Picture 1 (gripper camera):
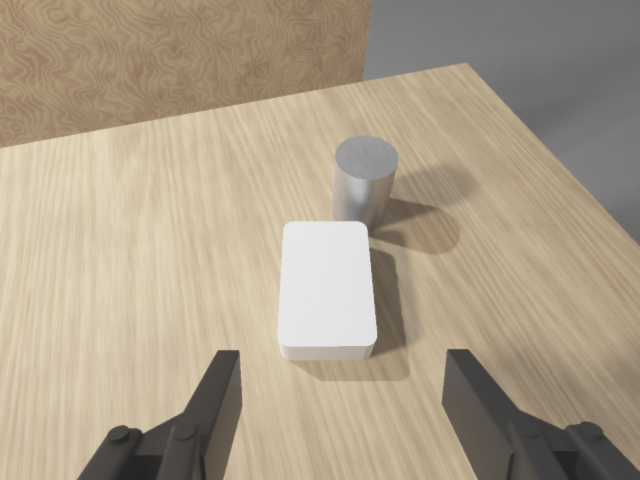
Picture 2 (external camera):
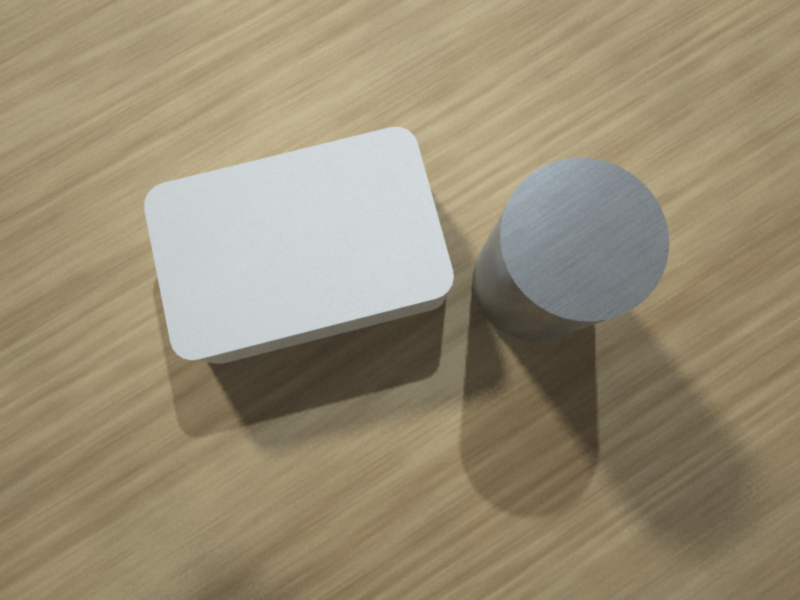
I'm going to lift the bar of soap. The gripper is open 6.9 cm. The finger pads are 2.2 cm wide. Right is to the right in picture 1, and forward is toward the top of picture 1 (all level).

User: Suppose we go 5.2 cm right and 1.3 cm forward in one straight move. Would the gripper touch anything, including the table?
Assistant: No.
